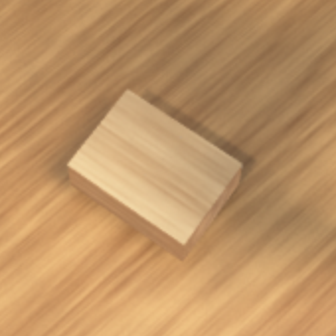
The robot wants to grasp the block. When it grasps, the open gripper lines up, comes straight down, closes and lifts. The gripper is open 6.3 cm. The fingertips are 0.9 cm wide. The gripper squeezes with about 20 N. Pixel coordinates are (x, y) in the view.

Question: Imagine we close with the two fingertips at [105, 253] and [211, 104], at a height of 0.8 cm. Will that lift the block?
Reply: Yes
